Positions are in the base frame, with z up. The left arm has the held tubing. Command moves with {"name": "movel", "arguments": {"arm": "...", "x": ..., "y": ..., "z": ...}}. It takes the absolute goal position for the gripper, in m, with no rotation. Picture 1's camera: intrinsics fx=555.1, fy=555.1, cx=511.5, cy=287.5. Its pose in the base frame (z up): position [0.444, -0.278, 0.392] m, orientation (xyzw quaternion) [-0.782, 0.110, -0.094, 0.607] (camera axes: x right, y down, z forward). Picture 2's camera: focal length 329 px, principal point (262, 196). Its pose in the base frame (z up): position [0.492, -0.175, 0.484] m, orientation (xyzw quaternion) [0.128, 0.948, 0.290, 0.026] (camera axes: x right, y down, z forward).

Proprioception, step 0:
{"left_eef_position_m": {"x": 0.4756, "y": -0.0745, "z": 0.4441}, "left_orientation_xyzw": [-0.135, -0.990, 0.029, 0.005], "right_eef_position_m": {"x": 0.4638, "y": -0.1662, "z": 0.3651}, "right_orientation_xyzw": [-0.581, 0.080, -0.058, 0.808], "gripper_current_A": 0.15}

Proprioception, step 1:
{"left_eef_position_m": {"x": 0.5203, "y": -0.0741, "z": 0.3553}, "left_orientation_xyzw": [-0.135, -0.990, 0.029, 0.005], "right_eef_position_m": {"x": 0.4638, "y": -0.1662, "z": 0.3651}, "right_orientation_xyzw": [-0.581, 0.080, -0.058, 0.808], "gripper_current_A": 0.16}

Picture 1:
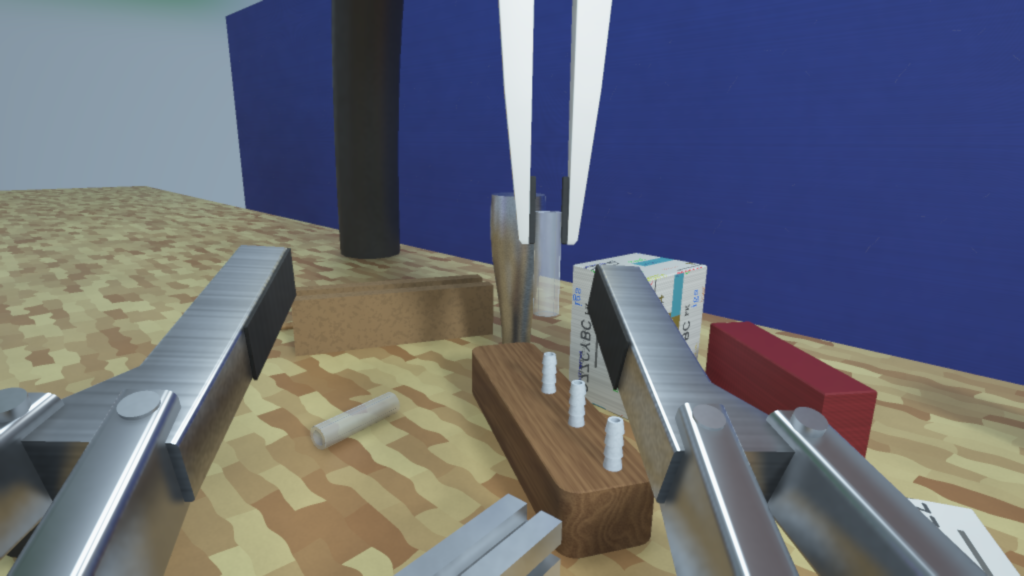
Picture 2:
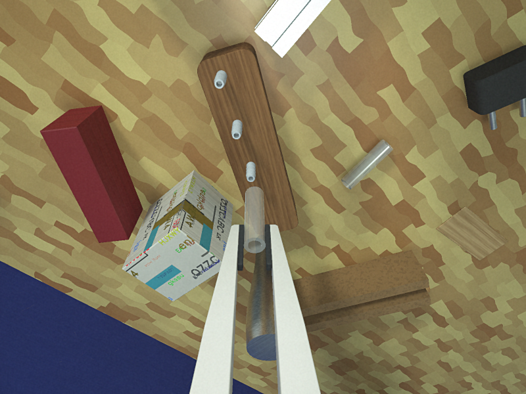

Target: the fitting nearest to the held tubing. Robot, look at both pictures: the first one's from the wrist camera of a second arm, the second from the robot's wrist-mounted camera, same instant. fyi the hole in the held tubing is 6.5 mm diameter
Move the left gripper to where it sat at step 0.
{"name": "movel", "arguments": {"arm": "left", "x": 0.4756, "y": -0.0745, "z": 0.4441}}

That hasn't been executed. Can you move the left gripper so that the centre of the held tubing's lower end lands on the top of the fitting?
{"name": "movel", "arguments": {"arm": "left", "x": 0.5225, "y": -0.0742, "z": 0.3377}}

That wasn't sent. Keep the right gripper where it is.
{"name": "movel", "arguments": {"arm": "right", "x": 0.4638, "y": -0.1662, "z": 0.3651}}
